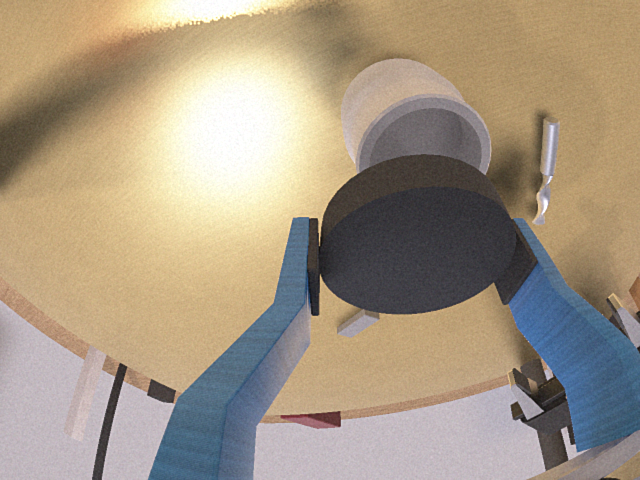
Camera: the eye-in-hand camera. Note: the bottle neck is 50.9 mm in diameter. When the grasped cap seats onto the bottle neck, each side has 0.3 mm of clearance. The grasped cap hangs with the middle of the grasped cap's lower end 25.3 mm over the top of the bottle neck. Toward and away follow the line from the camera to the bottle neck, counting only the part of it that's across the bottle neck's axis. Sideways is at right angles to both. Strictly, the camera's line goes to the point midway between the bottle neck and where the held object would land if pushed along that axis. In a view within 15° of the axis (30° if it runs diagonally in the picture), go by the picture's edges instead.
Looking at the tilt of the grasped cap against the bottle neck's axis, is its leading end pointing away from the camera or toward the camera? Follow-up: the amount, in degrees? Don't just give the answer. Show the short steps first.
If it were straight, the grasped cap would be seen about 46° from end-on
It's seen about 48° from end-on
Its back end leans 48 - 46 = 2° away from the camera, so its leading end points toward the camera
Answer: Toward, 2°
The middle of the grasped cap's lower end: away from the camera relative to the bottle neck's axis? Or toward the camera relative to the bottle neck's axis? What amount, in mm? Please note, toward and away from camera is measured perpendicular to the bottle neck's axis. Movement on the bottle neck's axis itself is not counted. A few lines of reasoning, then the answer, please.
Leading end at (414, 233), bottle neck at (428, 164)
Gap along the axis ≈ 25.3 mm
Pushed straight on, it lands at (397, 184)
Its miss has a component of 6.6 px away from the camera
Scale that way ≈ 2.31 px/mm
Offset = 6.6 / 2.31 = 2.9 mm
Answer: Away, 2.9 mm
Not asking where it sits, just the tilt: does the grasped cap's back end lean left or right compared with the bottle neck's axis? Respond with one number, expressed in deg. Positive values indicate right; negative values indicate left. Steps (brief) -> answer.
Leading end at (414, 233)
10 mm back along its center line: (418, 260)
If it were straight, that would be at (421, 259)
The difference has a component of 3.2 px left
At about 3.63 px/mm, that's 3.2 / 3.63 = 0.9 mm
Its back end leans asin(0.9 / 10) = 5° that way, so its leading end points right
Answer: -5
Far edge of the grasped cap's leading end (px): (435, 279)
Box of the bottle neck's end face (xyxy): [359, 97, 489, 217]
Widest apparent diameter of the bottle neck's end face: 135 px
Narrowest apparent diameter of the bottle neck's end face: 115 px
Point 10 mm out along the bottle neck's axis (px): (436, 180)
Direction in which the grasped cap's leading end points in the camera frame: [0.07, -0.75, 0.66]
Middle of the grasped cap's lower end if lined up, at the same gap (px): (452, 210)
